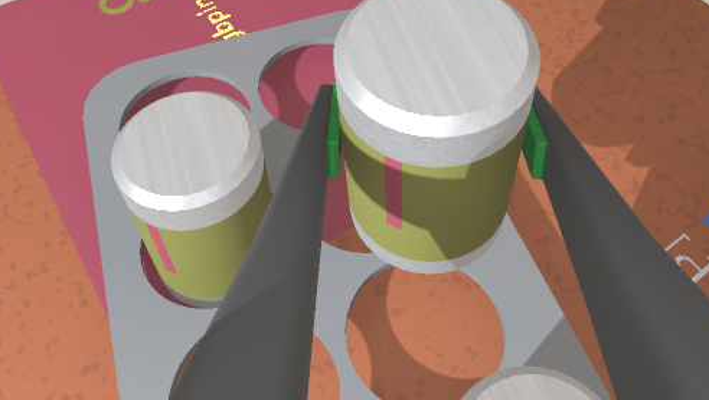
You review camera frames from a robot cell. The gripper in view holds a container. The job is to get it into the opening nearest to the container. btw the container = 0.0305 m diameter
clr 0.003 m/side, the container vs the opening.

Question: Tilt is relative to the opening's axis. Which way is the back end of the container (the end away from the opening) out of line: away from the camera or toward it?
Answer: Toward it

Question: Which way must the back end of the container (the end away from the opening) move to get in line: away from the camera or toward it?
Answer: Away from the camera

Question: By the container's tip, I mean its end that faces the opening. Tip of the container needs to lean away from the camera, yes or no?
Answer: No

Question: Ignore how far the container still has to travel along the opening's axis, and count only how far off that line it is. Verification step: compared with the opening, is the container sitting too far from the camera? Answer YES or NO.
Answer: YES

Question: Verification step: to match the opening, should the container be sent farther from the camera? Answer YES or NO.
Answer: NO

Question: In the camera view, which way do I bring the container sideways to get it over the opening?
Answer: To the right
